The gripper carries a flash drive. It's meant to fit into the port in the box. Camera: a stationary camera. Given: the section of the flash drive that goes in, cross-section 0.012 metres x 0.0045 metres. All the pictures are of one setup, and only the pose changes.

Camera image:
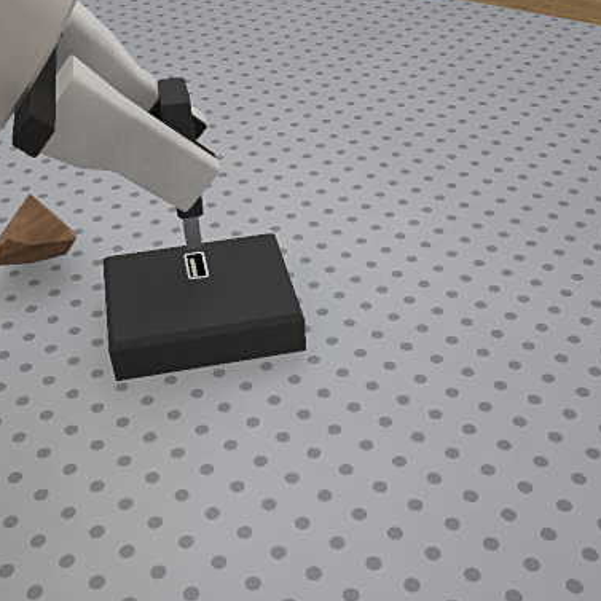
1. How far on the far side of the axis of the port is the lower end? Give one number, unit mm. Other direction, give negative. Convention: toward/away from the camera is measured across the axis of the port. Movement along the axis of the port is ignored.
0.0
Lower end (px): (192, 238)
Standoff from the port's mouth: 10.3 mm

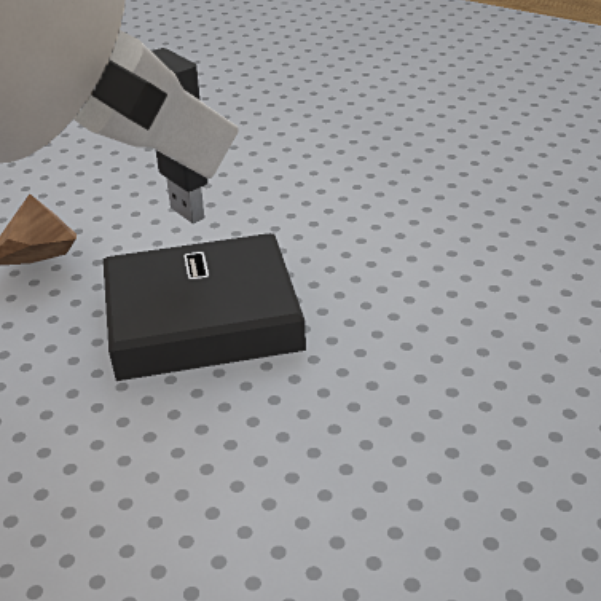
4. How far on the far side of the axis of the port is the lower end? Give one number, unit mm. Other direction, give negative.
+2.2
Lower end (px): (187, 213)
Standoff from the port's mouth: 17.7 mm
